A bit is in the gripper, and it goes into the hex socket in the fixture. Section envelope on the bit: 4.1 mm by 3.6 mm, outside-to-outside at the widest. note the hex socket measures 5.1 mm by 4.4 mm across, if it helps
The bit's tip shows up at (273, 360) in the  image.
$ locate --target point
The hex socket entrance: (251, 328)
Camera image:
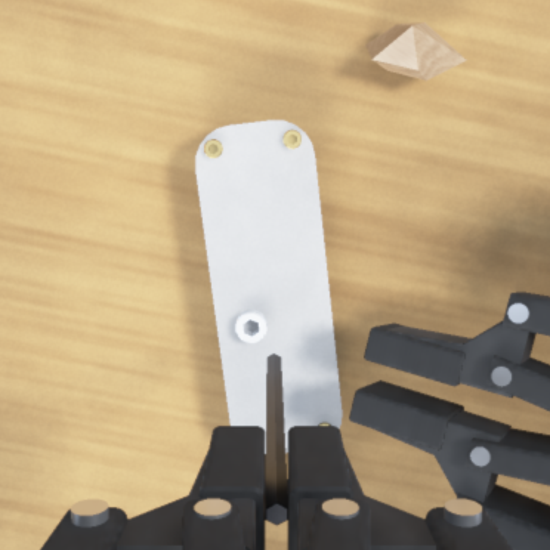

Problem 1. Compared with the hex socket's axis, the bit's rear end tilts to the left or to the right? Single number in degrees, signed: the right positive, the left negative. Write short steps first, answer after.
Leading end at (273, 360)
50 mm back along its center line: (275, 445)
If it were straight, that would be at (273, 436)
The difference has a component of 2.4 px to the right
At about 5.43 px/mm, that's 2.4 / 5.43 = 0.4 mm
Its rear end leans asin(0.4 / 50) = 0° that way
Answer: 0
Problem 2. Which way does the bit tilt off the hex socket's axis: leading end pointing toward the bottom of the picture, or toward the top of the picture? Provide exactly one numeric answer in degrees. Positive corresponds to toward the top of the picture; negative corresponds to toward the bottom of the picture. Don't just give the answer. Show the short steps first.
Leading end at (273, 360)
50 mm back along its center line: (275, 445)
If it were straight, that would be at (273, 436)
The difference has a component of 8.9 px toward the bottom of the picture
At about 5.12 px/mm, that's 8.9 / 5.12 = 1.7 mm
Its rear end leans asin(1.7 / 50) = 2° that way, so its leading end points toward the top of the picture
Answer: 2
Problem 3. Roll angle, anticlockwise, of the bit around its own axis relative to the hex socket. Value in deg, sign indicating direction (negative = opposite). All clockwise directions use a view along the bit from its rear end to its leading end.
-7
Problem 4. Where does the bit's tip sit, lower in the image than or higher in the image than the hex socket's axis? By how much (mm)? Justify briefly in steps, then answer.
Leading end at (273, 360), hex socket at (251, 328)
Gap along the axis ≈ 23.9 mm
Pushed straight in, it lands at (274, 336)
Its miss has a component of 8.5 px toward the bottom of the picture
Scale that way ≈ 3.56 px/mm
Offset = 8.5 / 3.56 = 2.4 mm
Answer: lower, 2.4 mm
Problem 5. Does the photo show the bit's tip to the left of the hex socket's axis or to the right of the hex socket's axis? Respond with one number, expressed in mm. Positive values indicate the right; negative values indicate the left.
6.3
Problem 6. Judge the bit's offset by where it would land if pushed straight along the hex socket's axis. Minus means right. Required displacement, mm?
6.3 mm
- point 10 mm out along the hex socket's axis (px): (250, 337)
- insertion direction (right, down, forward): [0.00, -0.21, 0.98]
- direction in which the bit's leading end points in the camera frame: [-0.01, -0.24, 0.97]
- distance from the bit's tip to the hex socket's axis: 6.7 mm
